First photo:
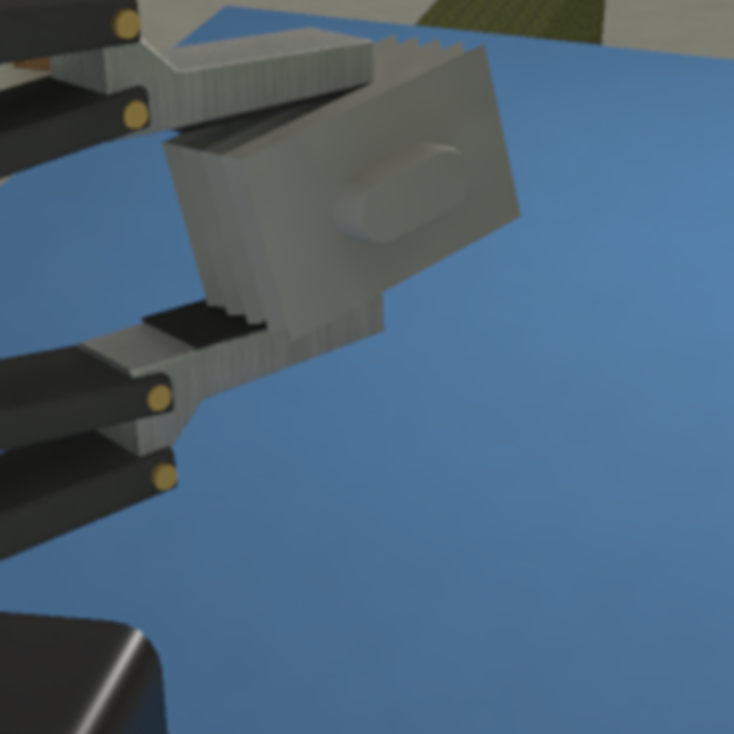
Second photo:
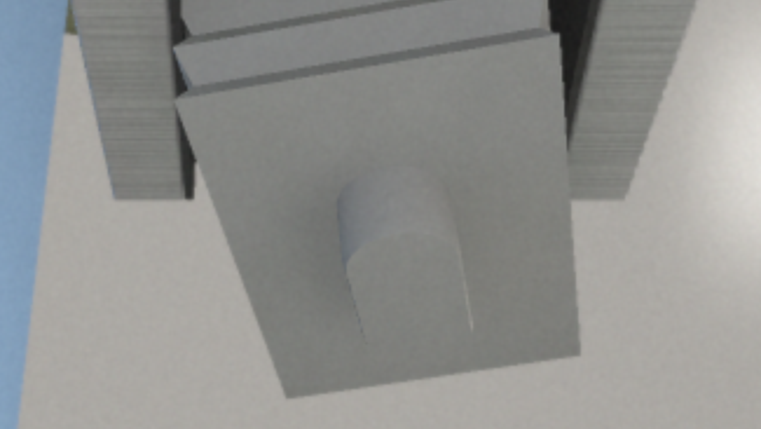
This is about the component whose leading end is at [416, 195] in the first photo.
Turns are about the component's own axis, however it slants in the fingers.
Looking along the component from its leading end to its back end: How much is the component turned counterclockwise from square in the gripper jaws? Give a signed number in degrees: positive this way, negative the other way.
11
